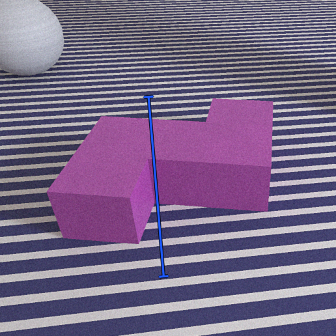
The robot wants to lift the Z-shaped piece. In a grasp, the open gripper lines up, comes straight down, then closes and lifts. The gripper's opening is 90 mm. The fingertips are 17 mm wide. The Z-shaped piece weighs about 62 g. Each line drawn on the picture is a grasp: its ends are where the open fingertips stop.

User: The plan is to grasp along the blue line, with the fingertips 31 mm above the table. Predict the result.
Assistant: The fingers miss it, and close on air.
